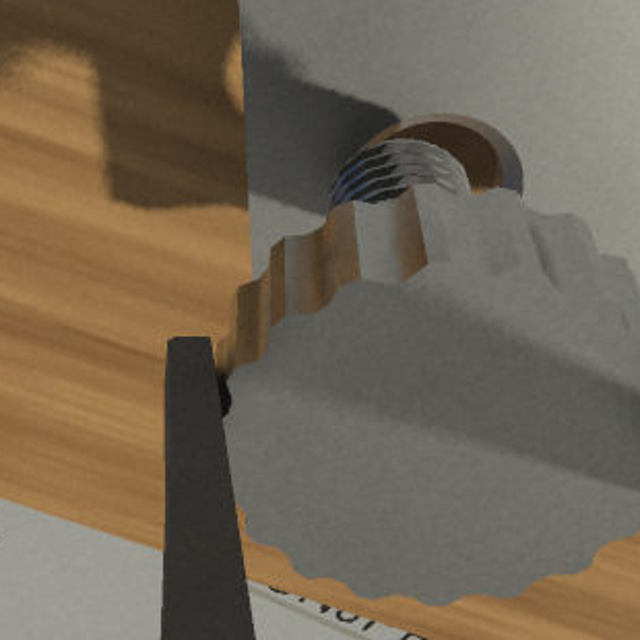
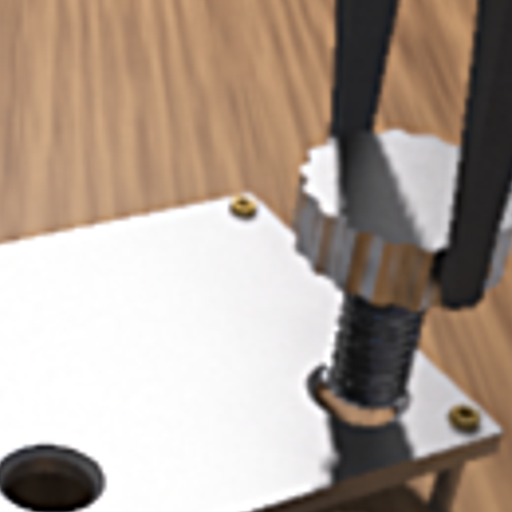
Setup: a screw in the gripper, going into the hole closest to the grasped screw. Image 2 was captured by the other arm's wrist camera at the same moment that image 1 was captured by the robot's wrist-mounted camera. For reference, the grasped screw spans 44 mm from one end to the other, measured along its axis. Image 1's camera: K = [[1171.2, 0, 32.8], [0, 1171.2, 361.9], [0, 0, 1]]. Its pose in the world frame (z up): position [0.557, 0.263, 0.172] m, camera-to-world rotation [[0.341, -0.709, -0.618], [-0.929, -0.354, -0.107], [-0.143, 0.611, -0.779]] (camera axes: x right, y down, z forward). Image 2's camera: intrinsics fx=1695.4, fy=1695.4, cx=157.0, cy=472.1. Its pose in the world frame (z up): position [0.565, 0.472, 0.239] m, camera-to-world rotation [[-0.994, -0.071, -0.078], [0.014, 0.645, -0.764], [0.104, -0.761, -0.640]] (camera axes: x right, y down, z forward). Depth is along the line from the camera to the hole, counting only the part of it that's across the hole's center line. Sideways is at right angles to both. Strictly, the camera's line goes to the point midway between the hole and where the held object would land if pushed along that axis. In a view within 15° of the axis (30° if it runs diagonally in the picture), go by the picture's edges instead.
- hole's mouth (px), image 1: [430, 193]
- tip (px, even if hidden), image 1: [396, 198]
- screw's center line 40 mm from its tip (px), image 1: [433, 424]
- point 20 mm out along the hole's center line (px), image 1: [453, 288]
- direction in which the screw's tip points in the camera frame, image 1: [0.16, -0.60, 0.78]
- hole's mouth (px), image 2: [358, 391]
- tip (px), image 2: [365, 386]
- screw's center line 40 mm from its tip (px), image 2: [407, 206]
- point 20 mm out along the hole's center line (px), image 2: [377, 305]
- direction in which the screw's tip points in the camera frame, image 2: [-0.10, 0.75, 0.65]
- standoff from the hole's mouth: 5.1 mm
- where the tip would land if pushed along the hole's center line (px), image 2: [360, 407]
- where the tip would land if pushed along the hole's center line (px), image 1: [391, 176]
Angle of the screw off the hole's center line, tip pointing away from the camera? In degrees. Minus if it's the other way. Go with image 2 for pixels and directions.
1.0
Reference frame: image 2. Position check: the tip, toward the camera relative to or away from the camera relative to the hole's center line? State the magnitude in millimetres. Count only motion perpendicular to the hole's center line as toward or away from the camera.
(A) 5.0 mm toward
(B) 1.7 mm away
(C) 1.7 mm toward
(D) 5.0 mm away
A
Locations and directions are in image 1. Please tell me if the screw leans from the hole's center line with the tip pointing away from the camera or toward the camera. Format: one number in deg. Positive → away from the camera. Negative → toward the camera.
0.7
